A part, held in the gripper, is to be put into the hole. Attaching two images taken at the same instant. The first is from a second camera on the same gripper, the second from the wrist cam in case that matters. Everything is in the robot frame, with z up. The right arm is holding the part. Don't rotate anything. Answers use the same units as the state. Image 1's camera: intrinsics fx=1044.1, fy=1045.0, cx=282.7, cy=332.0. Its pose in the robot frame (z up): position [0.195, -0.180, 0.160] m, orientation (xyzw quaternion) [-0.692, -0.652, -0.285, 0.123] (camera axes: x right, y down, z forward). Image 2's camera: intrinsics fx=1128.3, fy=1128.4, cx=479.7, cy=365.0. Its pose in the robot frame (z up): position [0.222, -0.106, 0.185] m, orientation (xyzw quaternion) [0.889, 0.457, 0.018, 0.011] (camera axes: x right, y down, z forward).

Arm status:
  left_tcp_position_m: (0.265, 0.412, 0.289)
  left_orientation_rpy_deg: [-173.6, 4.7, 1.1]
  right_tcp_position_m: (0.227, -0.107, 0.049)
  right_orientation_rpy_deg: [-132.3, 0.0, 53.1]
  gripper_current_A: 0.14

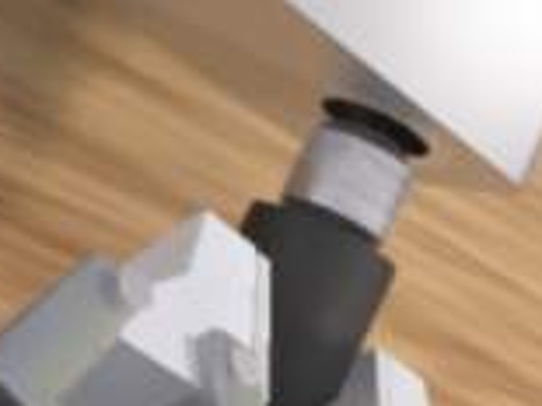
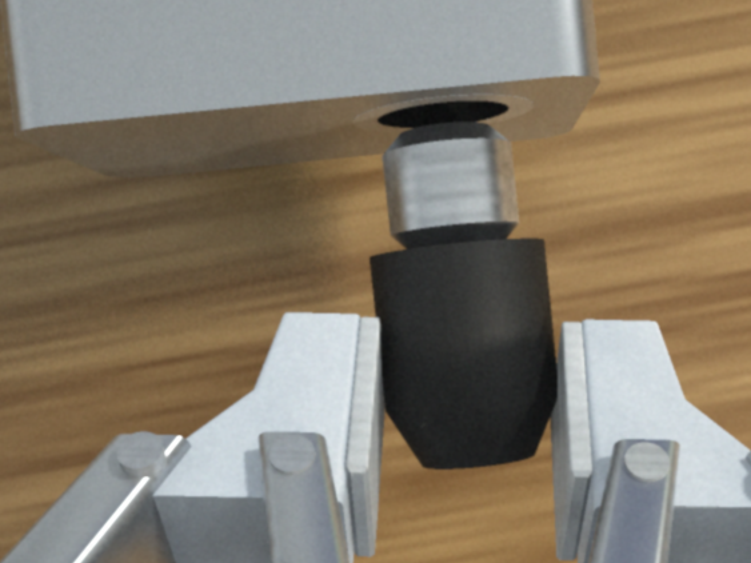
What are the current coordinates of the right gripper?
(0.227, -0.107, 0.049)
